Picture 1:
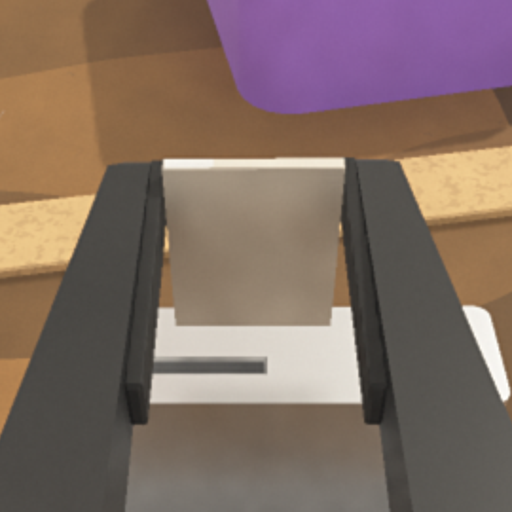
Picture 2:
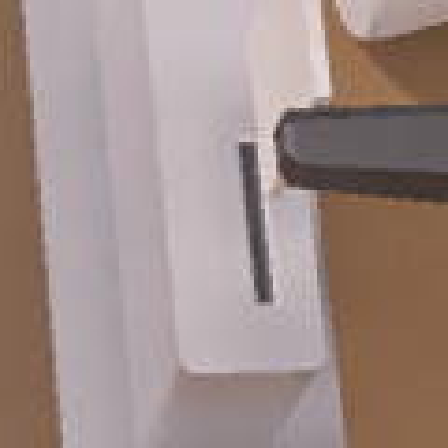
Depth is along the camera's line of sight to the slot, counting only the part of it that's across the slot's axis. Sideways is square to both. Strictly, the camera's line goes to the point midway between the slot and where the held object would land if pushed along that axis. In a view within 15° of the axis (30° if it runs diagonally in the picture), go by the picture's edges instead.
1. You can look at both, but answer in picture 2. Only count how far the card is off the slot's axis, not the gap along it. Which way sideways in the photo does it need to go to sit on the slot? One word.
right
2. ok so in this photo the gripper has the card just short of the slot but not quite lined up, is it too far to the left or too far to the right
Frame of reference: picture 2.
too far to the left
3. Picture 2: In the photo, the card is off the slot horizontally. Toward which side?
The left side
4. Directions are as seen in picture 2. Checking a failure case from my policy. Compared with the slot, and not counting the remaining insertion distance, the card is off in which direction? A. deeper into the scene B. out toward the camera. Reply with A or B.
A
